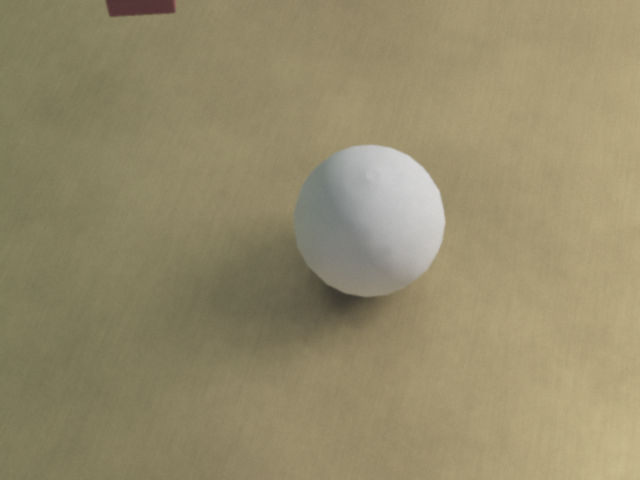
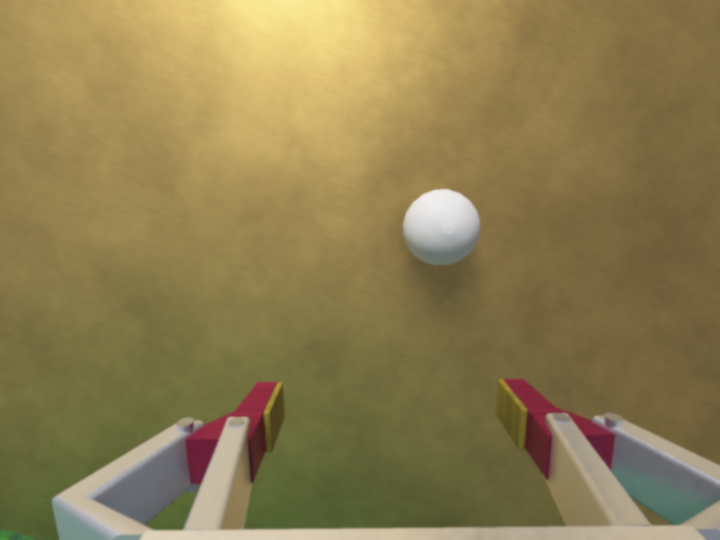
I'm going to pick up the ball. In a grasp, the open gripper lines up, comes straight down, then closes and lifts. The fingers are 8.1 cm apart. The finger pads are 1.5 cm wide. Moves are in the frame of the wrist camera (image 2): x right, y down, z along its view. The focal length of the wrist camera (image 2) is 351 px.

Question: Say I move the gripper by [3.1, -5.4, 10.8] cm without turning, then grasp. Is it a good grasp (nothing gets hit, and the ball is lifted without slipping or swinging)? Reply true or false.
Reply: false

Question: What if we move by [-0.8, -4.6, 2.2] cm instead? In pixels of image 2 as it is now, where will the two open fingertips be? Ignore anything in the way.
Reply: [276, 278] and [459, 275]

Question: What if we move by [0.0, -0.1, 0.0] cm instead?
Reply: [284, 395] and [496, 393]

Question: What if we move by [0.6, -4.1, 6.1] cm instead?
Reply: [318, 284] and [464, 282]

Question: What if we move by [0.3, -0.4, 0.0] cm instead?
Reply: [291, 389] and [503, 386]
